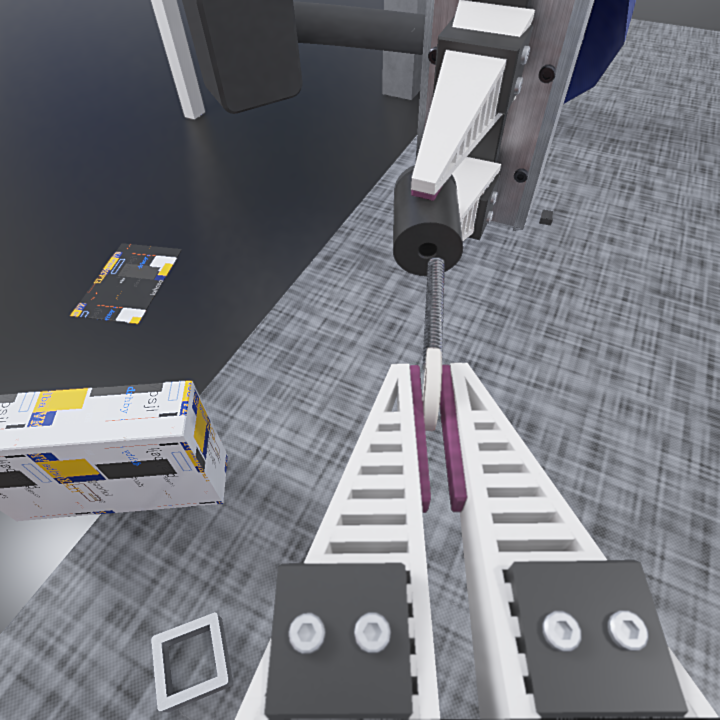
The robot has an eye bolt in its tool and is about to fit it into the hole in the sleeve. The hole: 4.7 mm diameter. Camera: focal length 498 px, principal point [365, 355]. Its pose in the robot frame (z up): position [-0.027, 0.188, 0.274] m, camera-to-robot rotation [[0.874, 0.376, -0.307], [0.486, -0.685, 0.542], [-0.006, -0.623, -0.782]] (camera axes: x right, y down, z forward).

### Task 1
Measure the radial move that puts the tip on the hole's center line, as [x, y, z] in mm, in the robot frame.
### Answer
[-1.1, -0.4, -5.6]
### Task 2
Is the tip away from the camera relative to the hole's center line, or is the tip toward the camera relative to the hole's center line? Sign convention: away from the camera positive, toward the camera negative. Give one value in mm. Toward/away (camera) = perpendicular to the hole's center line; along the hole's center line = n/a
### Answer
-5.4
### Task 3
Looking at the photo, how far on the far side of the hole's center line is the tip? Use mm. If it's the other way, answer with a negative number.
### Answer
-5.4
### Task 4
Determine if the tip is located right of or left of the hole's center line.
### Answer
Right
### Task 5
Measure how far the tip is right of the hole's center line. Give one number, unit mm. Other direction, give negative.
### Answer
1.9
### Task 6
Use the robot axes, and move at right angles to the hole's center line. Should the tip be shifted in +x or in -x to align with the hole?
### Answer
-x
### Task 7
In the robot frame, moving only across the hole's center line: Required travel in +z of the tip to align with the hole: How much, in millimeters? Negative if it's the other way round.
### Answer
-5.6
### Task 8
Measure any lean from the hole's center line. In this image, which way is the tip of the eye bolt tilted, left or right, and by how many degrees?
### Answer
Right, 4 degrees
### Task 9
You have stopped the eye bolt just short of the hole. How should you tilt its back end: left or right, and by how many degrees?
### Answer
Right, 4°
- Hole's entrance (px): [427, 250]
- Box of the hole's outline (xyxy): [418, 243, 436, 257]
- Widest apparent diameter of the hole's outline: 18 px
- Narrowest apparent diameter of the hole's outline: 14 px
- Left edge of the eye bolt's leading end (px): [427, 263]
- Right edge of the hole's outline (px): [436, 250]
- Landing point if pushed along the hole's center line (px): [434, 233]
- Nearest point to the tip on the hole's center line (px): [429, 280]
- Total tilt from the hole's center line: 4 degrees
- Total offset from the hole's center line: 5.8 mm
